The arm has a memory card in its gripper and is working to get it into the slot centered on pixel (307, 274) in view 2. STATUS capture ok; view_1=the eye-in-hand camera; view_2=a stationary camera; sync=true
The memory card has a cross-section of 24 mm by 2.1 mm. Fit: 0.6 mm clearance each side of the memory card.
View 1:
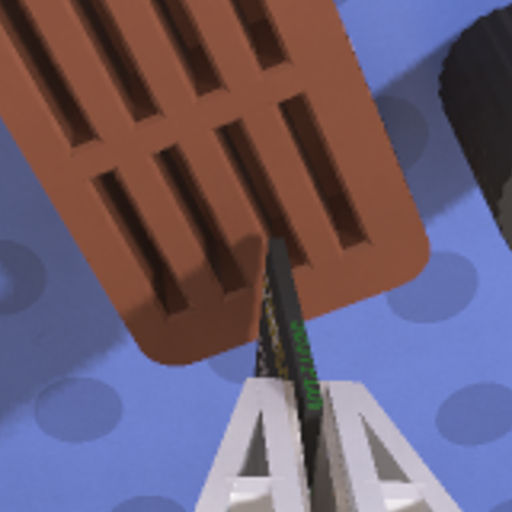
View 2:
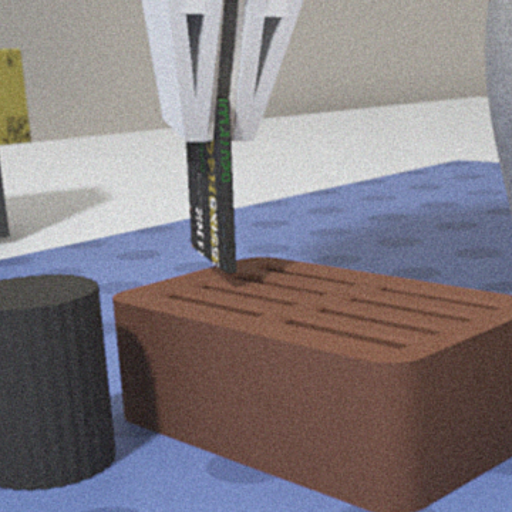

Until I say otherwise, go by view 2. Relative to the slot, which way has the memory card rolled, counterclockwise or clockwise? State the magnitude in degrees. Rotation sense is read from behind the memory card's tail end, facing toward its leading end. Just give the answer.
Clockwise, 26°
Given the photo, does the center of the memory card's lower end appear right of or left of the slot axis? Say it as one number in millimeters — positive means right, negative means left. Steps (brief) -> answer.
Leading end at (212, 259), slot at (307, 274)
Gap along the axis ≈ 3.5 mm
Pushed straight in, it lands at (214, 276)
Its miss has a component of 93.9 px left
Scale that way ≈ 5.06 px/mm
Offset = 93.9 / 5.06 = 18.6 mm
Answer: -18.6
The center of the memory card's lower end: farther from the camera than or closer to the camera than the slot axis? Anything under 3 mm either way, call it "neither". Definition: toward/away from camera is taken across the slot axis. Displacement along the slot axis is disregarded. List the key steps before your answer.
View 2: leading end at (212, 259), slot at (307, 274)
View 1: leading end at (268, 311), slot at (142, 248)
Let g be the gap along the axis, d the offset away from view 2's camera, and s the offset to the right in view 2
s ≈ -18.5 mm
In view 2 it looks 3.7 mm out along the axis: 0.97 g + 0.24 d + 0.01 s = 3.7
In view 1 it looks 10.0 mm out along the axis: 0.61 g + 0.72 d - 0.34 s = 10.0
Solving: g = 3.5 mm, d = 2.2 mm
Answer: neither
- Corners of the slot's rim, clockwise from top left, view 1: (90, 182), (113, 172), (190, 310), (168, 319)
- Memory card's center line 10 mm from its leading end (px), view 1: (278, 360)
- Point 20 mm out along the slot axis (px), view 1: (152, 350)
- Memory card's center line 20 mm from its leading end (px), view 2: (208, 158)
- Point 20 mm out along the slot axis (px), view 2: (303, 172)
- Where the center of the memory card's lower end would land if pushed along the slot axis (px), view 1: (264, 295)
